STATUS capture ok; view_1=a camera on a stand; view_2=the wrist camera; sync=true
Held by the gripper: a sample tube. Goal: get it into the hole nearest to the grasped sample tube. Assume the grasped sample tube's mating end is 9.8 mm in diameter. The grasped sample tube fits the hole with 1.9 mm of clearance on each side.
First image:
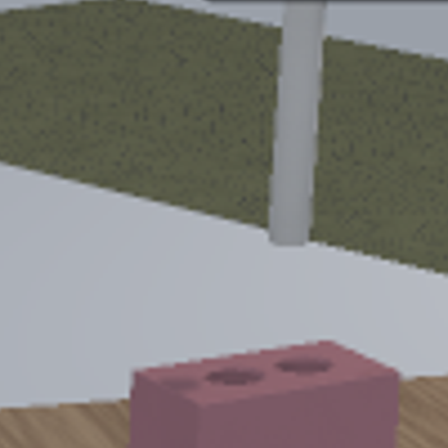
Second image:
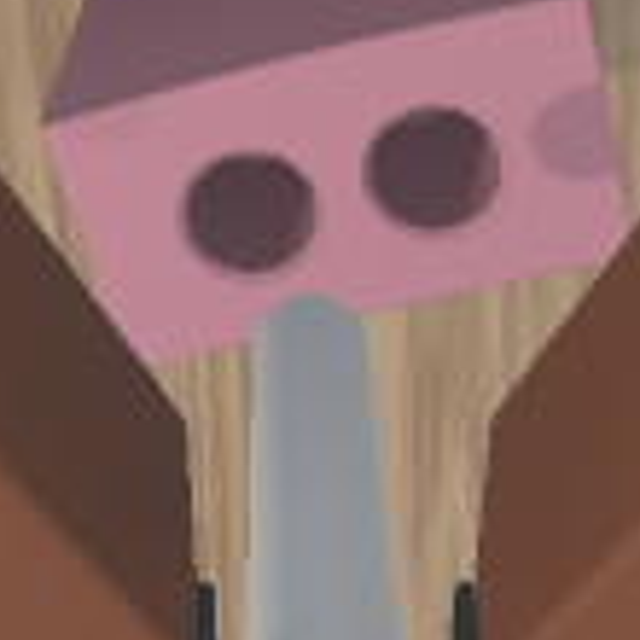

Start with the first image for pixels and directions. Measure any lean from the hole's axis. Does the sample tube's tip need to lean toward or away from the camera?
It needs to lean toward the camera.

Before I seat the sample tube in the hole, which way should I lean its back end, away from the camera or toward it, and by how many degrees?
Away from the camera, by 2 degrees.

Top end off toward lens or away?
toward

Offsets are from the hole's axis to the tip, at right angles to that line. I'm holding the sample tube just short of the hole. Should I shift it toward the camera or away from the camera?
I should shift it away from the camera.

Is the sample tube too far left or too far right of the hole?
left
